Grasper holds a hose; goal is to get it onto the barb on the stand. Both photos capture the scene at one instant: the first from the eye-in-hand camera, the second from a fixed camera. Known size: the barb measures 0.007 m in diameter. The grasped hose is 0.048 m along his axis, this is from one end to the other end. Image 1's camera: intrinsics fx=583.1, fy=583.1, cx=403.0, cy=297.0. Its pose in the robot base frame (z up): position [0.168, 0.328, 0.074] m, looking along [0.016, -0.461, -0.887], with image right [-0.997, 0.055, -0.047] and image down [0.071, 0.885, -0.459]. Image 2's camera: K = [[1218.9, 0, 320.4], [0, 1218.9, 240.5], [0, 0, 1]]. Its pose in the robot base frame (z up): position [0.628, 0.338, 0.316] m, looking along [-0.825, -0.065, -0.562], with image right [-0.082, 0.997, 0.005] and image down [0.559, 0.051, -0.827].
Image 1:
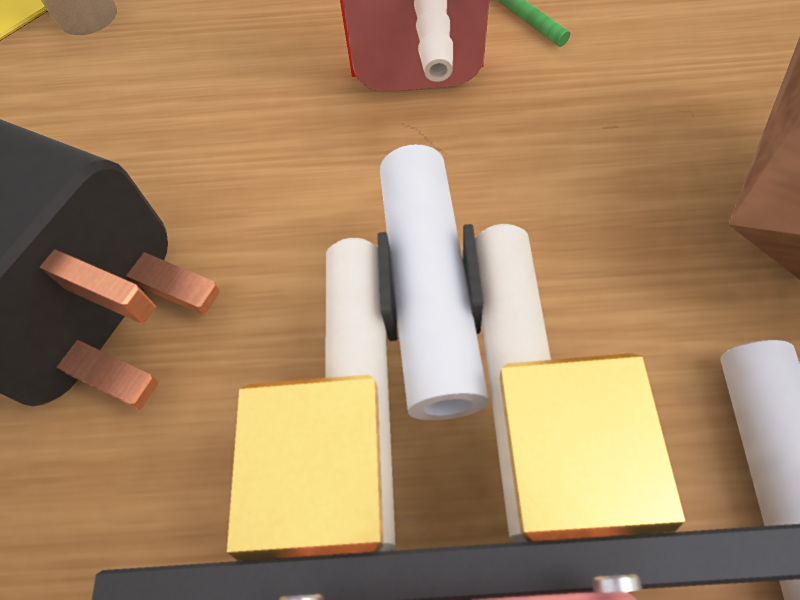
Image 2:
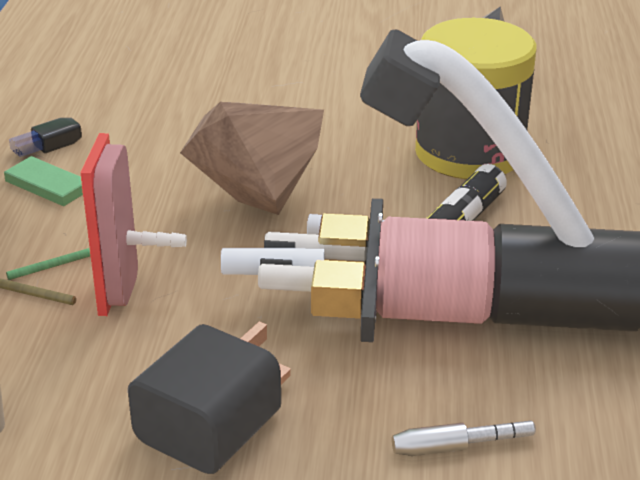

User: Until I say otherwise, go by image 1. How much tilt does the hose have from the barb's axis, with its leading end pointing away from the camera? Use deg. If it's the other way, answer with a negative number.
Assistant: +0.9

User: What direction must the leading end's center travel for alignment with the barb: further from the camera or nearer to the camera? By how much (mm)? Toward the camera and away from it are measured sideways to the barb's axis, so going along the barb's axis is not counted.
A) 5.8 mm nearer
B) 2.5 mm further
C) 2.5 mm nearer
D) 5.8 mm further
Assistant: A

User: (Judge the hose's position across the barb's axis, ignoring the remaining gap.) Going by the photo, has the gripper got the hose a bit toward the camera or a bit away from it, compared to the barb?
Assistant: A bit away from the camera, 5.8 mm.

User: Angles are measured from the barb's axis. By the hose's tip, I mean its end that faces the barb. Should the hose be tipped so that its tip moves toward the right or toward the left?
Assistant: Its tip should move toward the right.

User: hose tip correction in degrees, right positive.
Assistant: 3.2

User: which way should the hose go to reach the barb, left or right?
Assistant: right

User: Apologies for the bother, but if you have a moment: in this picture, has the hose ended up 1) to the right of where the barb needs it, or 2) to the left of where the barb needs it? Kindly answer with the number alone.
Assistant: 2

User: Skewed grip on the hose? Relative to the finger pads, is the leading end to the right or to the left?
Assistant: Left
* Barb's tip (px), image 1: (438, 70)
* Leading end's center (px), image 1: (411, 166)
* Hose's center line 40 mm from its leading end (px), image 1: (441, 361)
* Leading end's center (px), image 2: (222, 261)
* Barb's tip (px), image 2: (185, 240)
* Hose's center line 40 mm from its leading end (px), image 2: (307, 261)
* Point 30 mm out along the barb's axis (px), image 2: (249, 243)
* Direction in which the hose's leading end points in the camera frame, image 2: [-1.00, 0.00, 0.03]
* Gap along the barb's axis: 18.1 mm
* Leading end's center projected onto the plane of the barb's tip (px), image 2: (184, 259)
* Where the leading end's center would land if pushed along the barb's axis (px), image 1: (406, 97)

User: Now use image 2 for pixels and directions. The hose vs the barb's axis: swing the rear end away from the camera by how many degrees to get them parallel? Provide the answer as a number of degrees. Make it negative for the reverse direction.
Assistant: -2.0
